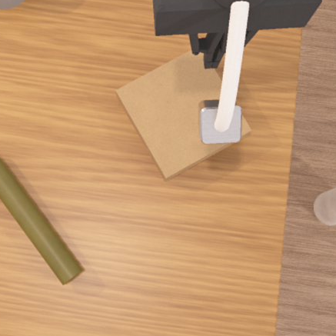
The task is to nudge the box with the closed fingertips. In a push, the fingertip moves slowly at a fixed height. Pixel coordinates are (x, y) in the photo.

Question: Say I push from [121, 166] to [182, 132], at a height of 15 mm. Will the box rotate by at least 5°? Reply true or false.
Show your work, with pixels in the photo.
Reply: In the photo, it goes mostly right.
The center of mass is at [182, 113].
The push's line passes below the center of mass.
Pushing right, below the center of mass, turns it counterclockwise.
Answer: true
